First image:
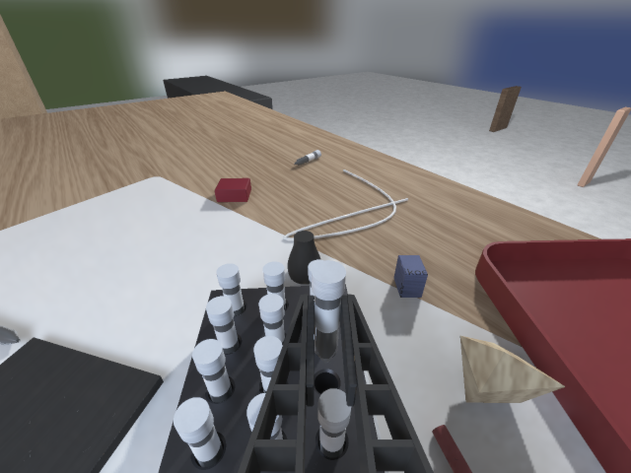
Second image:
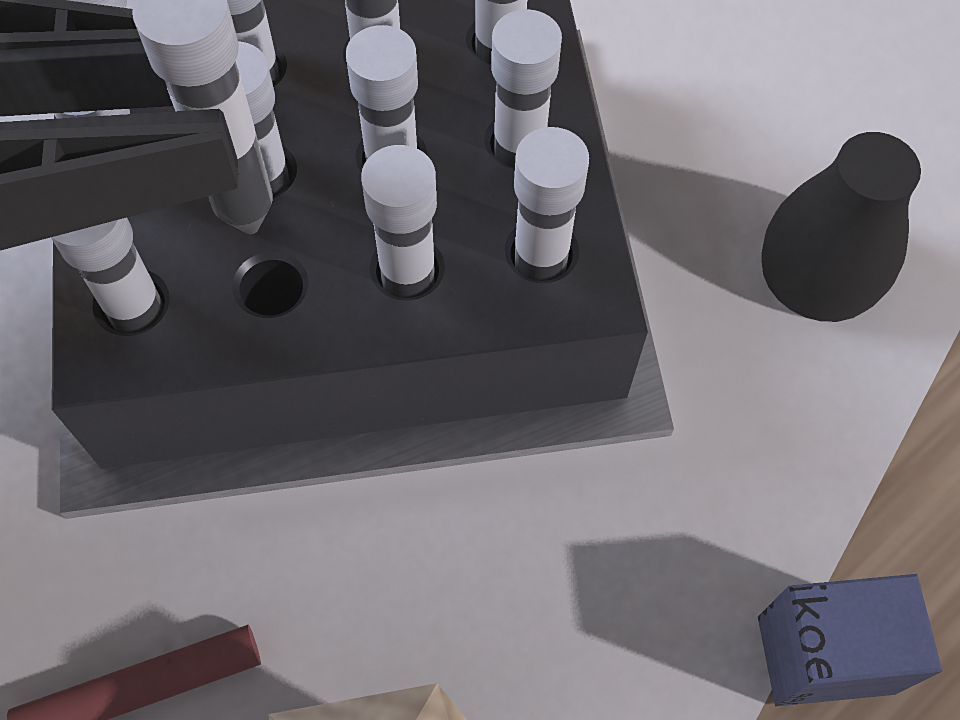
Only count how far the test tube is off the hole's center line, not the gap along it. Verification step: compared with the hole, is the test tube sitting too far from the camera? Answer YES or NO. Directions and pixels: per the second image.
YES
